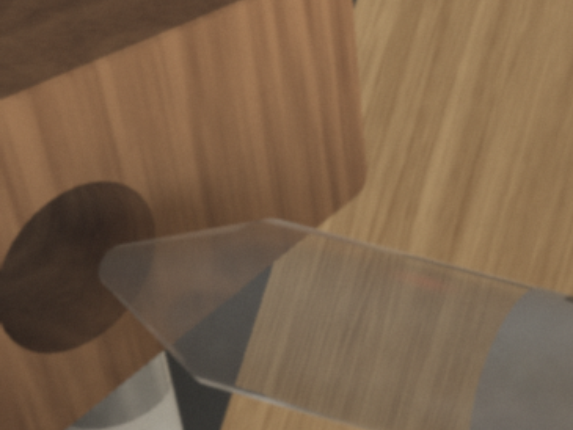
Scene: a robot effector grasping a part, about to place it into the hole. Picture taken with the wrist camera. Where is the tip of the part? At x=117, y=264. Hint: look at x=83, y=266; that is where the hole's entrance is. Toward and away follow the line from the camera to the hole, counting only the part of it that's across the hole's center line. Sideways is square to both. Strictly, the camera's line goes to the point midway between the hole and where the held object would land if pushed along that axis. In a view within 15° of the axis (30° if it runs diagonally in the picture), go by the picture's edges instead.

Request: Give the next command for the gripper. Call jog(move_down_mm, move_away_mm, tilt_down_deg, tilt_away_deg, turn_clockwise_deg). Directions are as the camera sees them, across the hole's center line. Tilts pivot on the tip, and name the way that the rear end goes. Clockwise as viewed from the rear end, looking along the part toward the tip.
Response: jog(1.5, -1.9, 0, 0, 0)
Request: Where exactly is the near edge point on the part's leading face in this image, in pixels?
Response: x=101, y=260
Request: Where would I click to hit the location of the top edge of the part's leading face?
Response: x=126, y=245
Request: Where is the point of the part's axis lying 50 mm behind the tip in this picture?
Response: x=425, y=349
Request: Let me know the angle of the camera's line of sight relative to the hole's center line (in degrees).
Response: 49 deg
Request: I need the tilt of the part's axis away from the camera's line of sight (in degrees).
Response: 50 deg
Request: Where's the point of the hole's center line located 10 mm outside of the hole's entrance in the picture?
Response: x=142, y=282
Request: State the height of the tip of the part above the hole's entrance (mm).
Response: 3 mm
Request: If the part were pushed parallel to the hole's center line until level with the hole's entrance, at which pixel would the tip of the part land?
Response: x=98, y=259
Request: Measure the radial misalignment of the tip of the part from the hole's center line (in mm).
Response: 2 mm
